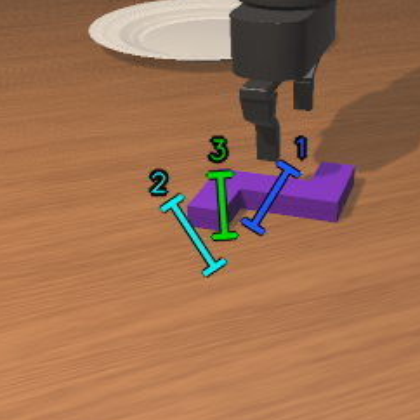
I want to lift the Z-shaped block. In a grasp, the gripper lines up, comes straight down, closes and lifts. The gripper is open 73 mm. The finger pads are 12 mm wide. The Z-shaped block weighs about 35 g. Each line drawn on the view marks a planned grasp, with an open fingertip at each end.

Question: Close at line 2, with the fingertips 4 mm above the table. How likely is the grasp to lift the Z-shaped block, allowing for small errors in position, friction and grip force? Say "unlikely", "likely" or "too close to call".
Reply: unlikely
